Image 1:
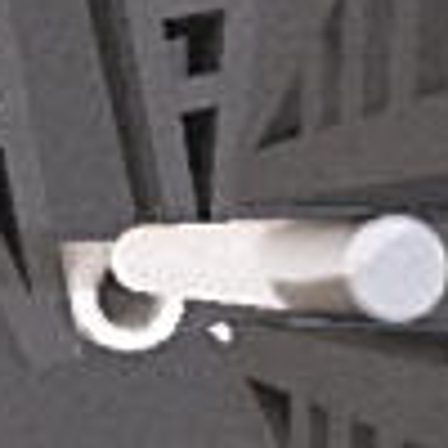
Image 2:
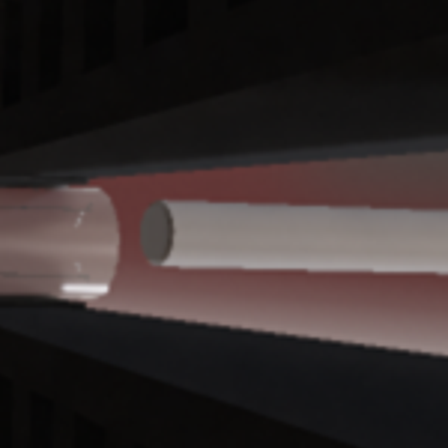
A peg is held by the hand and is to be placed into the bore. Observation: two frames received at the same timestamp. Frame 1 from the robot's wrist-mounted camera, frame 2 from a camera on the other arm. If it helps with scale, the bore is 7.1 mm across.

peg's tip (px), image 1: (143,259)
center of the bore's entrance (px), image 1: (130,295)
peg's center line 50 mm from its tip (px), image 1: (278,264)
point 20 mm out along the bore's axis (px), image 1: (171,300)
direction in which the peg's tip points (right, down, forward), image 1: [-0.16, 0.01, 0.99]
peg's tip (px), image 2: (153,233)
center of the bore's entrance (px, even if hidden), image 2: (93,243)
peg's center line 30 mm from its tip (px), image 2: (406,240)
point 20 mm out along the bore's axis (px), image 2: (263,247)
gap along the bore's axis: 0.005 m
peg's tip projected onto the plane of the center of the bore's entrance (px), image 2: (109,231)
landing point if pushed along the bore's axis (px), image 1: (134,258)

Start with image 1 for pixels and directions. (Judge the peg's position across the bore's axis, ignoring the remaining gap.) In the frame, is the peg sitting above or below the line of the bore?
Above

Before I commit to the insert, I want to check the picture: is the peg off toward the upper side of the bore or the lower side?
It's off toward the upper side in the picture.

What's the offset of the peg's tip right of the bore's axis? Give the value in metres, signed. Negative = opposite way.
0.000

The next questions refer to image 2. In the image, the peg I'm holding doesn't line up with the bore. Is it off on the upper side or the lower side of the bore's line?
upper

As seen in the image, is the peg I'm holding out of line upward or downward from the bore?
upward

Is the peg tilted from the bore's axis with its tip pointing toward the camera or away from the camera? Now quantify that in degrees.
0 deg

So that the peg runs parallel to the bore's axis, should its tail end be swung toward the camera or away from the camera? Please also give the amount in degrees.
0 deg
